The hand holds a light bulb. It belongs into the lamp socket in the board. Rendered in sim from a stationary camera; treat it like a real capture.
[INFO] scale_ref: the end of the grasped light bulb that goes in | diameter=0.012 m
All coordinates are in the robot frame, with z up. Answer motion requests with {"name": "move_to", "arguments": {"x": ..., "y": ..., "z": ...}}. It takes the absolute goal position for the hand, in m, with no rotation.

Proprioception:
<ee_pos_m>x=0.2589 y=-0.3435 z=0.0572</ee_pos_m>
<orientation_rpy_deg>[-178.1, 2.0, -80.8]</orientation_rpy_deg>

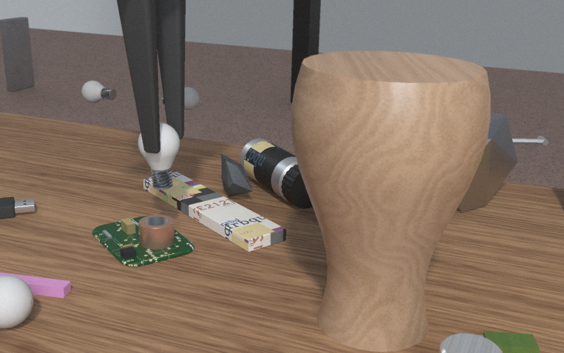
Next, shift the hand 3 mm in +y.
{"name": "move_to", "arguments": {"x": 0.2589, "y": -0.3405, "z": 0.0572}}
